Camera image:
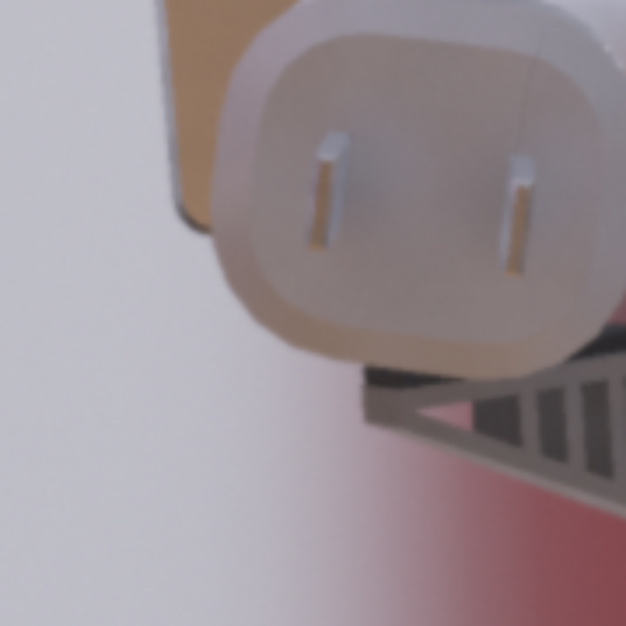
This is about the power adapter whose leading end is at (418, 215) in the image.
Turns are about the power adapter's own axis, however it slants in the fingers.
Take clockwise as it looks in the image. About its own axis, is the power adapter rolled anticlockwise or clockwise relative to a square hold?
Clockwise
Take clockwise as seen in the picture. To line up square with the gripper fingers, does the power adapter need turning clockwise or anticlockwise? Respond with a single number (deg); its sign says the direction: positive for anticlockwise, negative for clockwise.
11
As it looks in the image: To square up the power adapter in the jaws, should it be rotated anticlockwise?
Yes
